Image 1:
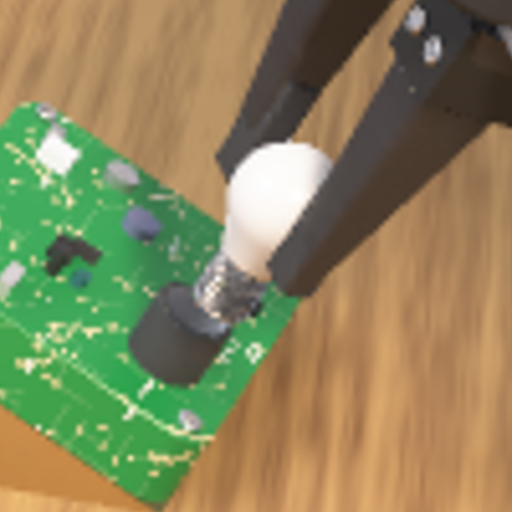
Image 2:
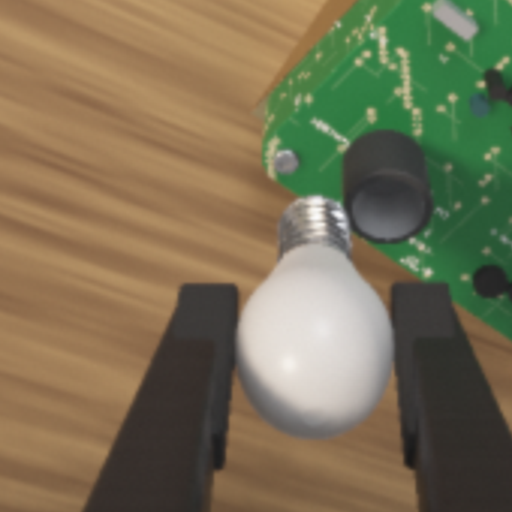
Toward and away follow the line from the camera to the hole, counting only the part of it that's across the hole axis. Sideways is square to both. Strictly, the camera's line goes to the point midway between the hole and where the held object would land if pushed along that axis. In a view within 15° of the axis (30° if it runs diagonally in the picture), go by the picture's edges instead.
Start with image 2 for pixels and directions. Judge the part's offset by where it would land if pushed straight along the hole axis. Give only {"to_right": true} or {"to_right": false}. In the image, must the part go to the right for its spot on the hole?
{"to_right": true}
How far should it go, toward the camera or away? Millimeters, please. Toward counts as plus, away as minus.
-8 mm
